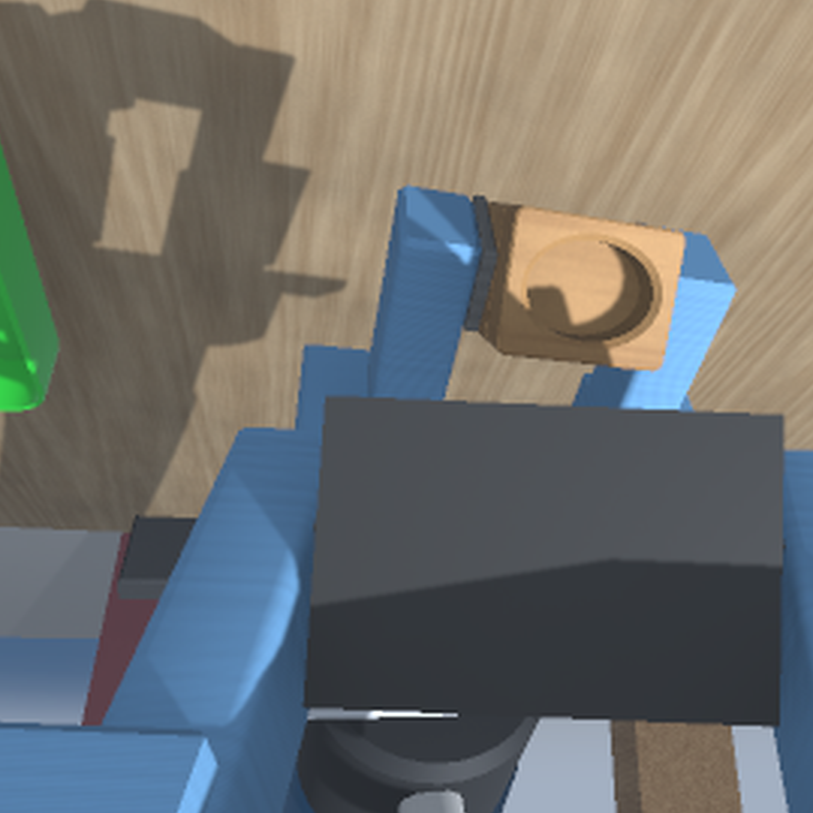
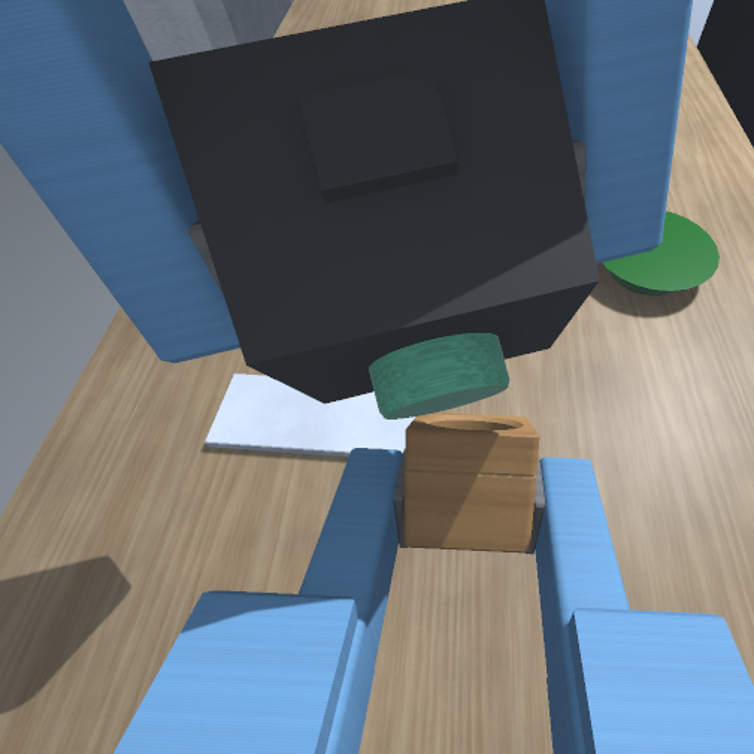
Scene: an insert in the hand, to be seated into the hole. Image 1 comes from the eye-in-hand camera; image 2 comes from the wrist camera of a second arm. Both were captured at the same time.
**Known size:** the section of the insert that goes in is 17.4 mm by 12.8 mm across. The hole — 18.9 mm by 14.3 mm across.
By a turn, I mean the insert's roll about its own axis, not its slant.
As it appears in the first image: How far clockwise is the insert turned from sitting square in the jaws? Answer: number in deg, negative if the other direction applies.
0.0
